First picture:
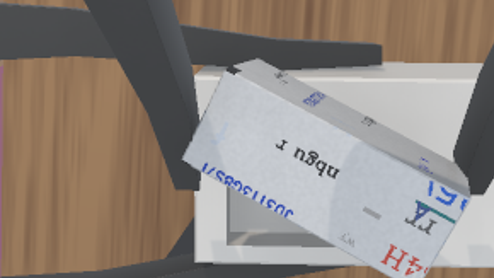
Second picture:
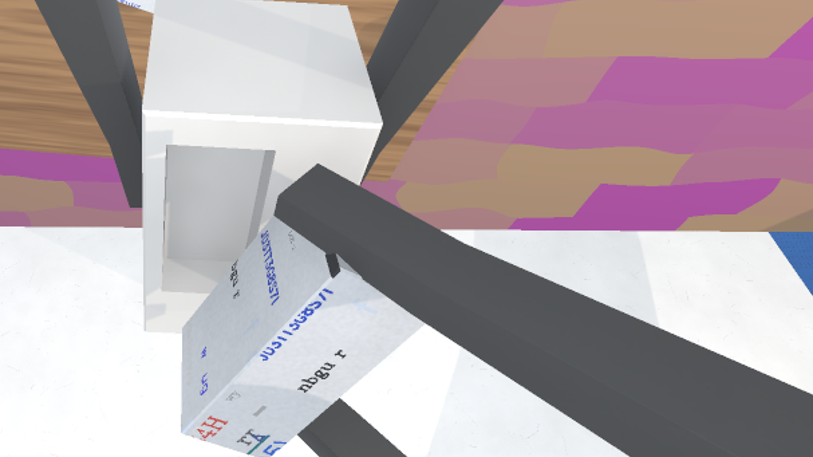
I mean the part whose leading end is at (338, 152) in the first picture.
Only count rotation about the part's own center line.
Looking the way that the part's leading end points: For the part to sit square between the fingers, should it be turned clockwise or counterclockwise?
counterclockwise
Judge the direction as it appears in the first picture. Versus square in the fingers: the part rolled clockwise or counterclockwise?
clockwise
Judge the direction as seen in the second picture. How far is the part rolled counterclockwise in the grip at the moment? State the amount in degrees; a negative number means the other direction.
-26
